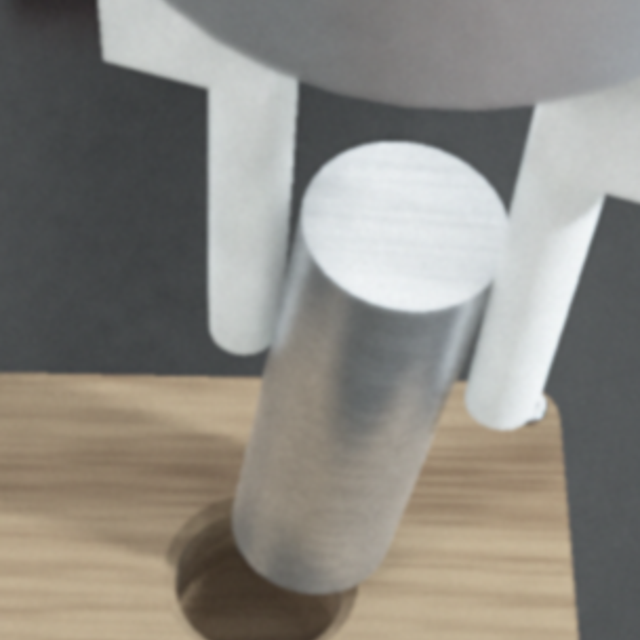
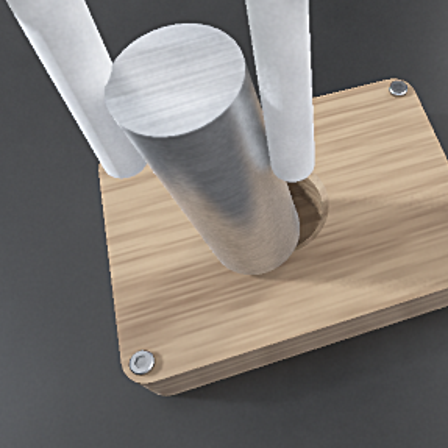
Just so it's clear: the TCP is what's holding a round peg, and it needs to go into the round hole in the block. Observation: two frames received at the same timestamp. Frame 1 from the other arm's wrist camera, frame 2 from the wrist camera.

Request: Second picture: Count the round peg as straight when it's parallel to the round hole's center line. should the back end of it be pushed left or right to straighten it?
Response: right
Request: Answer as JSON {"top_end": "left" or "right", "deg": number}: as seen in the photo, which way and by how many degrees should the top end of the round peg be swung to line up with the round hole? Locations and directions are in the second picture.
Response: {"top_end": "right", "deg": 5}
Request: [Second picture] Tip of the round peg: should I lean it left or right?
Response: Left.
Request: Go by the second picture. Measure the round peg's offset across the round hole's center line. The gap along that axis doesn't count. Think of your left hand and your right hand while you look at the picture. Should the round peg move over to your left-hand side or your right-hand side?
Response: It should move over to the right-hand side.
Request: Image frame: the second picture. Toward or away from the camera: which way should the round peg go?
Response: Away from the camera
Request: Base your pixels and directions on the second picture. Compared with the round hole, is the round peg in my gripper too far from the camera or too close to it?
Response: It's too close to the camera.
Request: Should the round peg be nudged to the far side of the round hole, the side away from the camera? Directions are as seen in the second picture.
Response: Yes
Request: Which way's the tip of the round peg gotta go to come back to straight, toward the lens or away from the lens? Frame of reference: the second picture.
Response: Away
